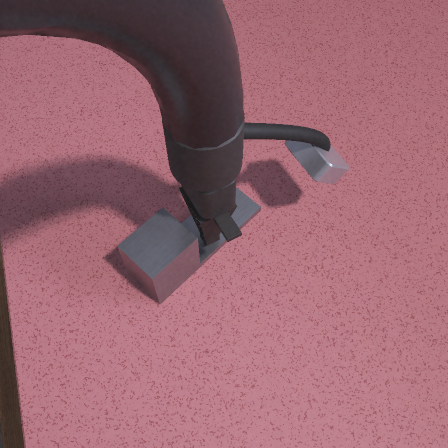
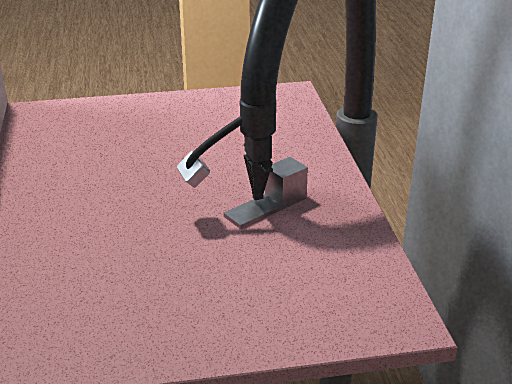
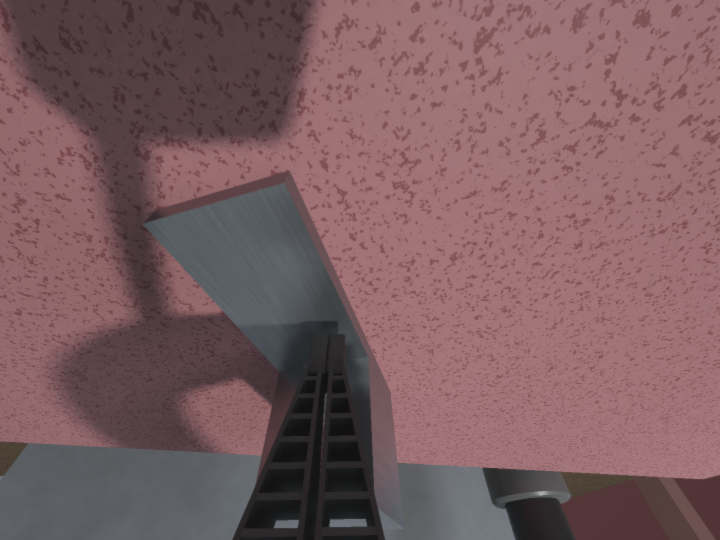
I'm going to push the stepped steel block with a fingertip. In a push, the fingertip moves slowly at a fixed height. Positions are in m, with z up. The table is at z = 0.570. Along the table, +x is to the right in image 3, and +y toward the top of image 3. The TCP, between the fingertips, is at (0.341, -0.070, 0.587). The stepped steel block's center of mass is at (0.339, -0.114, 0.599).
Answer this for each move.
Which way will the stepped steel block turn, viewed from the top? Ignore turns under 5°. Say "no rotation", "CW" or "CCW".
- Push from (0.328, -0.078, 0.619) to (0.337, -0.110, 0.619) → no rotation
